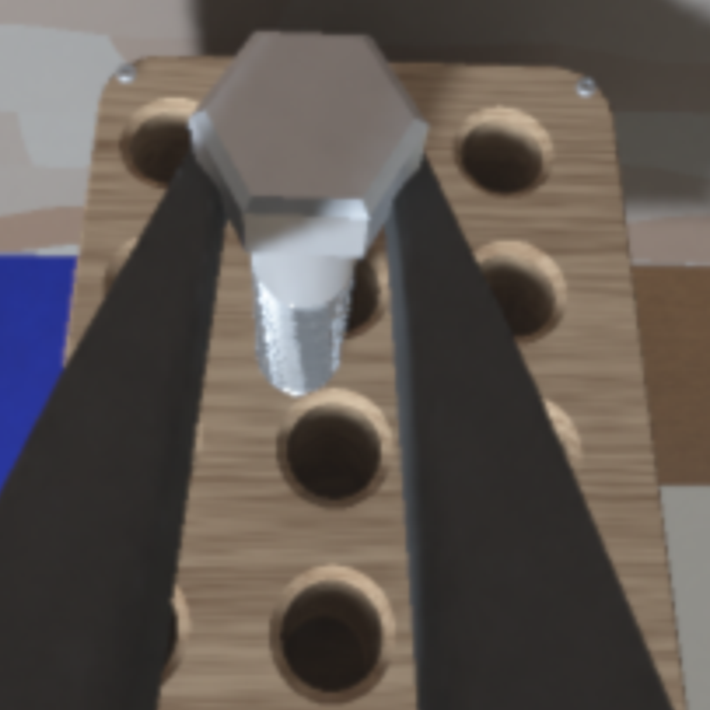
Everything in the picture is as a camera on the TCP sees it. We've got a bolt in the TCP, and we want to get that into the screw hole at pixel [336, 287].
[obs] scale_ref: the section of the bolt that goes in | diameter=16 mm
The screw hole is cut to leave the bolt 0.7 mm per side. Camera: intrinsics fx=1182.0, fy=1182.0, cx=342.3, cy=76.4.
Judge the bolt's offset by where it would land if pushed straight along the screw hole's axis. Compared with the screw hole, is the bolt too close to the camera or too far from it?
Too close
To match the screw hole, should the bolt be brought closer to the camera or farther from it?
Farther
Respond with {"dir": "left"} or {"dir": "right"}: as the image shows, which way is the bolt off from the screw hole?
{"dir": "left"}
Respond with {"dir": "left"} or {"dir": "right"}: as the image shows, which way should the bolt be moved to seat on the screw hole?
{"dir": "right"}
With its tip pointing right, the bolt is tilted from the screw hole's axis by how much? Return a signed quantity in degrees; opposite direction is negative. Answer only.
0
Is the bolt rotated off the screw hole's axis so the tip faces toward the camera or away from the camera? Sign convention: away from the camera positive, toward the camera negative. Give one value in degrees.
0
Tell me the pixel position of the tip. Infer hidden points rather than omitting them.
[298, 353]
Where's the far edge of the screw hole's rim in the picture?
[339, 245]
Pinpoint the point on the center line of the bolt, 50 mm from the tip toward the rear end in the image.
[303, 251]
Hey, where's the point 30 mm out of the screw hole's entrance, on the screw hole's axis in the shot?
[343, 223]
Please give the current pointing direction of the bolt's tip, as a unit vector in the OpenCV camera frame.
[-0.05, 0.51, 0.86]
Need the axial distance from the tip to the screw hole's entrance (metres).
0.0015 m
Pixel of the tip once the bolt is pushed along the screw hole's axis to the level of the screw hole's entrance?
[298, 355]
